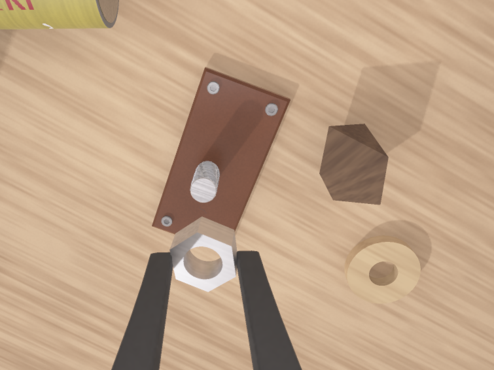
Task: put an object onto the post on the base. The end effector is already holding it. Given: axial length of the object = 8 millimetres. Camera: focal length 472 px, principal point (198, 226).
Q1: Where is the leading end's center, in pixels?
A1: (207, 245)
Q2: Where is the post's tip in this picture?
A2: (203, 190)
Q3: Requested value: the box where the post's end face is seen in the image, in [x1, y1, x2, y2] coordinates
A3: [190, 177, 216, 202]
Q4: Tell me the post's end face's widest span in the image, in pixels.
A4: 26
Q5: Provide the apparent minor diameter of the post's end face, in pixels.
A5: 25
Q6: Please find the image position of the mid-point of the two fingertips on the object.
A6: (204, 258)
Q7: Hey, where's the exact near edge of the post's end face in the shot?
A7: (205, 178)
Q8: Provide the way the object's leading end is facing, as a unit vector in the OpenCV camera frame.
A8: [0.15, -0.50, 0.86]
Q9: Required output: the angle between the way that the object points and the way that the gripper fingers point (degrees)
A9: 13
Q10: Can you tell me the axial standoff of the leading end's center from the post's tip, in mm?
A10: 45.8
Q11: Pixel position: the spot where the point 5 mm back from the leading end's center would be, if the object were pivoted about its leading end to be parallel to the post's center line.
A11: (205, 254)
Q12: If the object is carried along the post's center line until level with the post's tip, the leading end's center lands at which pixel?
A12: (216, 189)
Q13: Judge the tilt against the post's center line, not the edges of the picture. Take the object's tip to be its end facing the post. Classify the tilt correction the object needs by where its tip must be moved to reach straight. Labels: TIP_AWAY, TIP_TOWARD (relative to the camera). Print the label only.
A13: TIP_AWAY
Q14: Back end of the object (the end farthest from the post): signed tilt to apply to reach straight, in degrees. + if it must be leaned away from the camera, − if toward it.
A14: -7°
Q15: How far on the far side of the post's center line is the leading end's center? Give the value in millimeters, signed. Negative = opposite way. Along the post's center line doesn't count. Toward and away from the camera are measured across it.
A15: -1.4
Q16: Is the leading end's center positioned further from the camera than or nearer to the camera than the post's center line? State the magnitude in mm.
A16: 1.4 mm nearer
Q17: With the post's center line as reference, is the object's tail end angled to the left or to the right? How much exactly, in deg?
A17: 2° left
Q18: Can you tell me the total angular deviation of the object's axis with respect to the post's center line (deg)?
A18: 7
